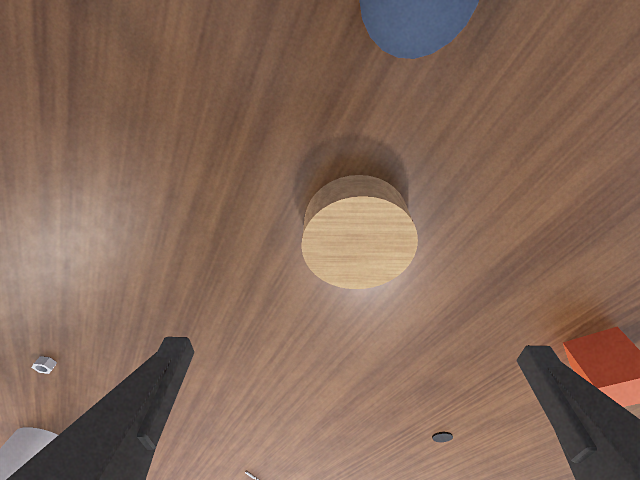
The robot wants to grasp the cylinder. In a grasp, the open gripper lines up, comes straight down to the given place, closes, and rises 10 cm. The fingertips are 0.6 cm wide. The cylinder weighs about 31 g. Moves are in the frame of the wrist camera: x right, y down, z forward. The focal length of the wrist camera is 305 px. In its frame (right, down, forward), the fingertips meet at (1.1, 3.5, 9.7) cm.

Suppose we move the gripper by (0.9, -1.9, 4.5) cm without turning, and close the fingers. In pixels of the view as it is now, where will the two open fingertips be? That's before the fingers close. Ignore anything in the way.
(252, 270) and (475, 275)

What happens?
The fingers miss it, and close on air.

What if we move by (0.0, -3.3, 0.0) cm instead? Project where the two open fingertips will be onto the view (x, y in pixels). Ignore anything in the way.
(192, 241) and (519, 247)

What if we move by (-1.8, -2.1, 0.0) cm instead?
(135, 280) and (461, 286)

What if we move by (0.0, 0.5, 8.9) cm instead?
(253, 302) and (423, 306)

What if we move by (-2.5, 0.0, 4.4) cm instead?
(178, 312) and (402, 317)

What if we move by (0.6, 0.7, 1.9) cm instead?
(230, 345) and (502, 351)

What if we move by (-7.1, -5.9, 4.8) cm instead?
(85, 187) and (302, 190)

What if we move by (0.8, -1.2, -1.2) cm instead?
(205, 317) and (576, 326)
